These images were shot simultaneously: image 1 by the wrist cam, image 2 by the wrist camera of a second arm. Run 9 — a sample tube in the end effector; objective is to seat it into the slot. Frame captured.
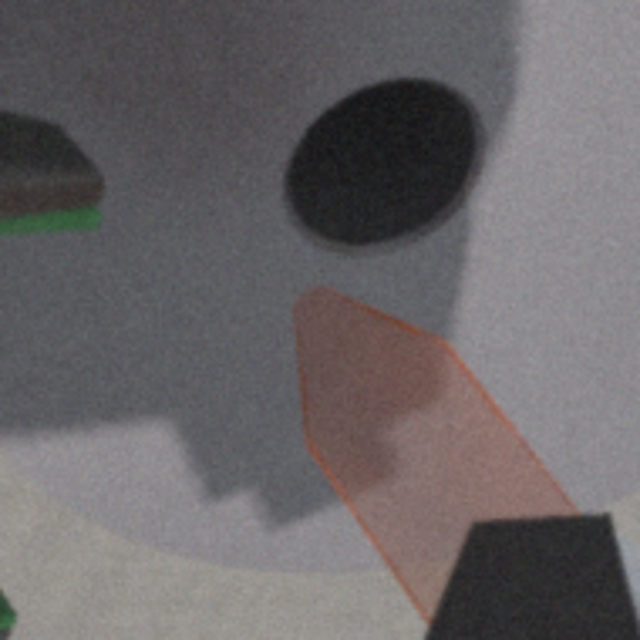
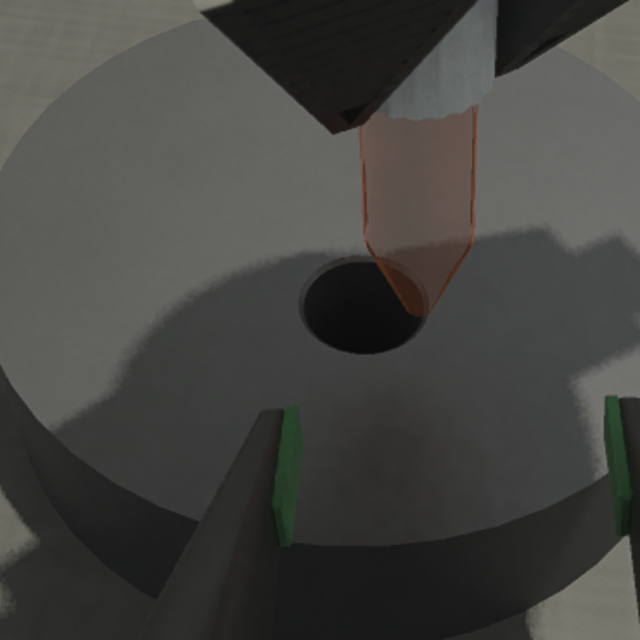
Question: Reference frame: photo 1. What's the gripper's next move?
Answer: Swing the sample tube's rear end 7.1° left and 2.1° towards the camera, pivoting on its leading end. Shift the sample tube 11.7 mm right. Then guide it straight in.
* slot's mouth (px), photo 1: (386, 171)
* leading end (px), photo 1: (312, 303)
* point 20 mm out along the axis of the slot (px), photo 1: (468, 315)
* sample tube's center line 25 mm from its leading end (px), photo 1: (447, 490)
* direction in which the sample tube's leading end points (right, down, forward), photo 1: [-0.51, -0.72, 0.48]
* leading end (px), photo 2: (419, 307)
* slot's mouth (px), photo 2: (364, 303)
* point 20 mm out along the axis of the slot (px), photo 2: (366, 213)
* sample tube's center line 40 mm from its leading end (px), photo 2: (417, 73)
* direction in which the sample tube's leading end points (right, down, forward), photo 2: [-0.02, 0.72, 0.70]
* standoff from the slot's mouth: 9.4 mm
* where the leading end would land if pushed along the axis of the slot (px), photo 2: (416, 347)
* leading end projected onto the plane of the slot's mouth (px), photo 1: (279, 236)

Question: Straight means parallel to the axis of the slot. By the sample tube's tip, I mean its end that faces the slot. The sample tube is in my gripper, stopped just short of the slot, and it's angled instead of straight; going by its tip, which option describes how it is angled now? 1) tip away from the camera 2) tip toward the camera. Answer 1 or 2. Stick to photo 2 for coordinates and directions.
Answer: 2

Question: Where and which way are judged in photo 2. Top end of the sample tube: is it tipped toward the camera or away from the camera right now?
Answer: away
